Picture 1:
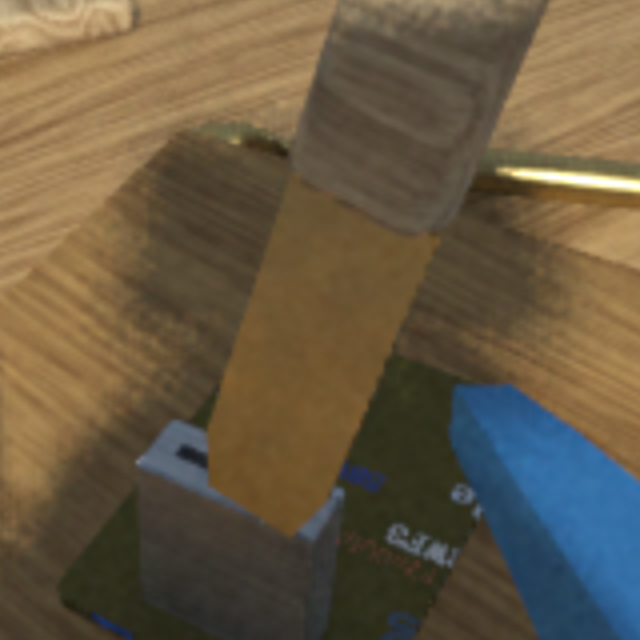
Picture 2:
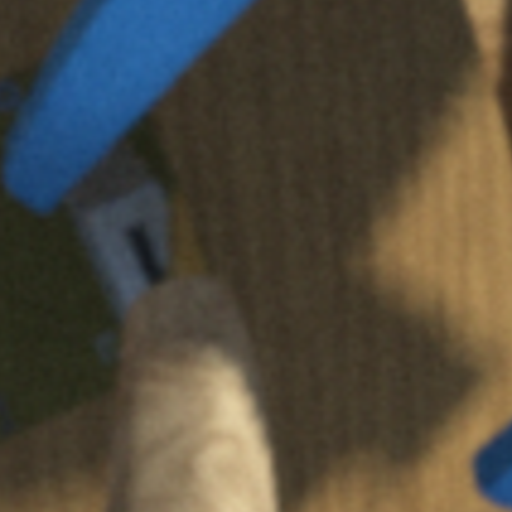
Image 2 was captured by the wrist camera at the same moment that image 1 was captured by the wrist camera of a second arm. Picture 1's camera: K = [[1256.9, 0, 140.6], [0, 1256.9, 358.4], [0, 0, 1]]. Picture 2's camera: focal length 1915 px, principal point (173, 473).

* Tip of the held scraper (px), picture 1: (249, 510)
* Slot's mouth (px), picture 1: (239, 475)
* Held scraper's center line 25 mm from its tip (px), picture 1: (308, 354)
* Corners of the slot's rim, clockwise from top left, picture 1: (183, 443), (307, 496), (298, 509), (173, 455)
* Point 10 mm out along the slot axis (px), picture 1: (242, 422)
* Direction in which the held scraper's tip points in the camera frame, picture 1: [-0.22, 0.78, 0.59]
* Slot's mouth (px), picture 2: (158, 286)
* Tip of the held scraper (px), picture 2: (194, 240)
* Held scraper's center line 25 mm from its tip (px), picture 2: (194, 297)
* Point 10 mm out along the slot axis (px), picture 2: (177, 313)
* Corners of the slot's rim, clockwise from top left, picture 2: (124, 229), (142, 221), (192, 342), (174, 350)
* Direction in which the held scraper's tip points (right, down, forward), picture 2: [0.01, -0.37, 0.93]
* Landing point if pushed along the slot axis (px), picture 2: (190, 234)
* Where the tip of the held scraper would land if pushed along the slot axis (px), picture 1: (249, 522)
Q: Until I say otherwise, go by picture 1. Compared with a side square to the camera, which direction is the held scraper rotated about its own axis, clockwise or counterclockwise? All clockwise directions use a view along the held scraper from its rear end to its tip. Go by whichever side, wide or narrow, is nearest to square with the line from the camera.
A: Clockwise
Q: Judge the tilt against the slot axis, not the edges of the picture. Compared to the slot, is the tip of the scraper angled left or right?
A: Left.
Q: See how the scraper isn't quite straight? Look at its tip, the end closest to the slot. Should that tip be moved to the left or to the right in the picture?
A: Right
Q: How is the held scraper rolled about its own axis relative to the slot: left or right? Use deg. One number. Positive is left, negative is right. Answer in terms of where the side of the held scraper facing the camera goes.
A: 4
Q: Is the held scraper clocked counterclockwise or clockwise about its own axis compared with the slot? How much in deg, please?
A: 4° clockwise
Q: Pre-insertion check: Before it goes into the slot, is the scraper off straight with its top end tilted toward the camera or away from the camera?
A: Its top end is tilted 7° away from the camera.
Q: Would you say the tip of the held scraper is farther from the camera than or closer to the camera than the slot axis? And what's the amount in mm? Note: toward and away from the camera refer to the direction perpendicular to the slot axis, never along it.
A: 7.8 mm closer
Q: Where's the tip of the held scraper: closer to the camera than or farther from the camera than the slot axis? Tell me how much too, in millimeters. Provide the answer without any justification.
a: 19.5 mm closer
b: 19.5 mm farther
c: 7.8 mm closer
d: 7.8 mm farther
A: c
